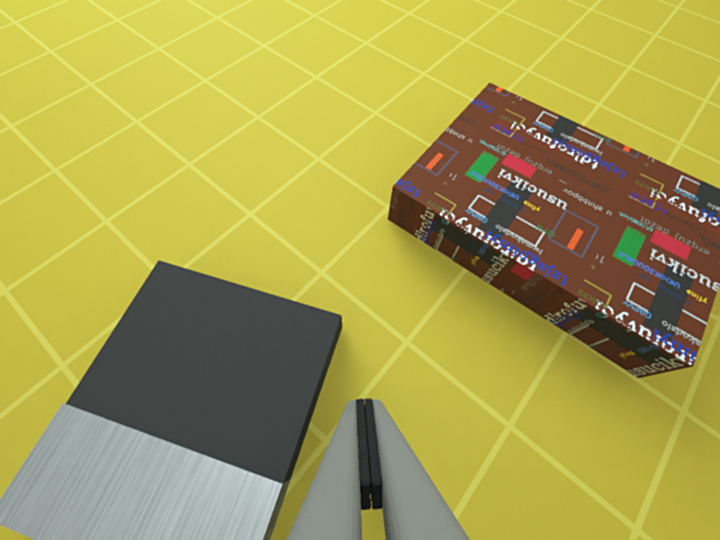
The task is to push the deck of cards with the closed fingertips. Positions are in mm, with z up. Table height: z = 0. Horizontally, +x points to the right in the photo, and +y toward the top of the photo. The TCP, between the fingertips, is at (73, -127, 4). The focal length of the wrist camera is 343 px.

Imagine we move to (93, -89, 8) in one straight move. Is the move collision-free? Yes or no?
Yes
